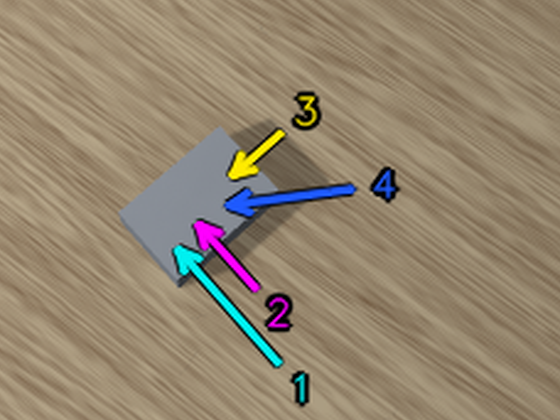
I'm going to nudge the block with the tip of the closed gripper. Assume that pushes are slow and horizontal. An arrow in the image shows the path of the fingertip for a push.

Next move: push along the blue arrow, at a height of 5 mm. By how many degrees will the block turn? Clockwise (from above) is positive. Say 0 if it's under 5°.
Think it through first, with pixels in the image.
The push goes from (351, 189) to (229, 205).
In the image, it goes mostly left.
The center of mass is at (199, 206).
The push's line passes through the center of mass.
Pushing left, through the center of mass, slides it with almost no turn.
Answer: 0
